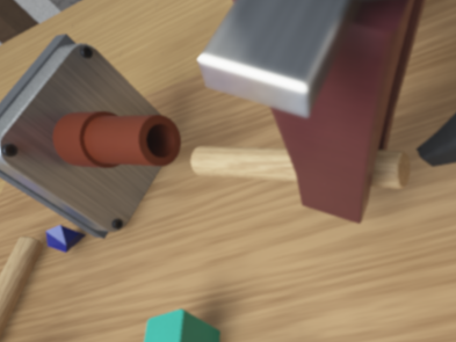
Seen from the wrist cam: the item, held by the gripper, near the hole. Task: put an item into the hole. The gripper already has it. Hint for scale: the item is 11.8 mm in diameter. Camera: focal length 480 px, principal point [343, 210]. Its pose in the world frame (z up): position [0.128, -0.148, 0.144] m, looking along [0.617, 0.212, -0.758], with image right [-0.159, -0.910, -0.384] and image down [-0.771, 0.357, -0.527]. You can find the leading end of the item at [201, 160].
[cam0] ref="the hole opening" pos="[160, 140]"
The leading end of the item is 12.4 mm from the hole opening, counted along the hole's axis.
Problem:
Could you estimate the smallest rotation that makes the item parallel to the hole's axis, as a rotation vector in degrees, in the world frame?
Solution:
[-1, 1, -1]
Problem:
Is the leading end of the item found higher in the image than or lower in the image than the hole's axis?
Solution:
lower
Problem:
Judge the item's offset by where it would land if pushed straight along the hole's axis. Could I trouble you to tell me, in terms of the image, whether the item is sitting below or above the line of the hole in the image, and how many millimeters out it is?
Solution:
Below, 7.4 mm
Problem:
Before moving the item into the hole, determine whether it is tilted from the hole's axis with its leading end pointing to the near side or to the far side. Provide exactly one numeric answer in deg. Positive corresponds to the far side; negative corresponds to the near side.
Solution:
-1
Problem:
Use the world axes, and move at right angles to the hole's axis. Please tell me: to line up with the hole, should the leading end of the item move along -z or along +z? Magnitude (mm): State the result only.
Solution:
11.7 mm +z
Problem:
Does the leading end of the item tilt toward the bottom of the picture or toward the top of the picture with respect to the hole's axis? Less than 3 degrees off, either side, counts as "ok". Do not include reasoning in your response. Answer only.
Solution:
ok
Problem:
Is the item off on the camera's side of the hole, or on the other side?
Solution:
the other side
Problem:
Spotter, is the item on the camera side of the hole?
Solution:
No
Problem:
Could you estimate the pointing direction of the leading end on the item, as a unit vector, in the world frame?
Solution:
[0.50, 0.87, 0.02]
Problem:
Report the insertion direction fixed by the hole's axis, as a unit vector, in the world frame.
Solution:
[0.51, 0.86, 0.00]
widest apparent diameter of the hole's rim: 34 px
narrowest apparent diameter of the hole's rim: 28 px
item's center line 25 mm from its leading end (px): [250, 163]
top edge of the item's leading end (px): [201, 147]
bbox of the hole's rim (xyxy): [146, 123, 174, 157]
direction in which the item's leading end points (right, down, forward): [-0.88, -0.08, 0.47]
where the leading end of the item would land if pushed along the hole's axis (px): [179, 159]
